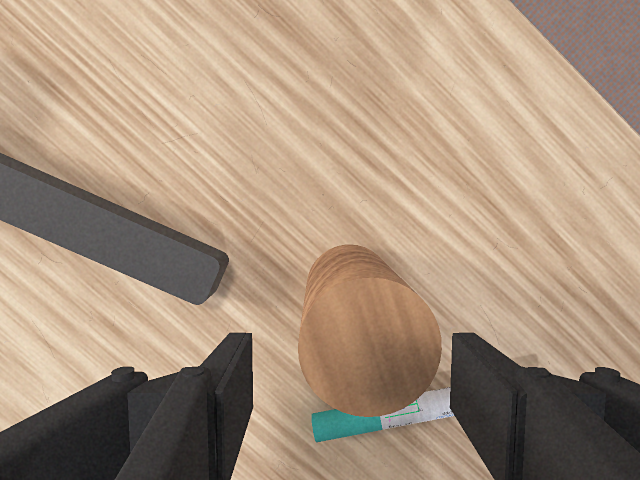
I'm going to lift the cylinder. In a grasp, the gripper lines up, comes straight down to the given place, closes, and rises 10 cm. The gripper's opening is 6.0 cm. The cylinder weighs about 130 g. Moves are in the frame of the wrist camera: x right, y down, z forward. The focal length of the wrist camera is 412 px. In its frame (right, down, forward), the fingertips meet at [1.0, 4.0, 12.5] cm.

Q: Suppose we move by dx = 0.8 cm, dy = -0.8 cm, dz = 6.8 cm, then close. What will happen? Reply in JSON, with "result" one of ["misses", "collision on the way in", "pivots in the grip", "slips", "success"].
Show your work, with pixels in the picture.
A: Open fingertips: [292, 306] and [420, 306]
Their height above the table: 5.5 cm
Way in: clear.
The fingers overlap it by 4.8 cm from their tips.
Width at the pads: 5.0 cm
Once gripped, the pads press on it head-on.
Weight: about 130 g
Center of mass: [356, 309], 0.2 cm horizontally from the middle of where it's gripped
The pads can hold that.
Answer: {"result": "success"}

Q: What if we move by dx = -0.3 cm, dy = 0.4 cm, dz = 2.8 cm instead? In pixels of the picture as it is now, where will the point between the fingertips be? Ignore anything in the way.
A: [337, 358]

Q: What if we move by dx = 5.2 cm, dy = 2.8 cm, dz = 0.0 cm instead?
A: [524, 462]
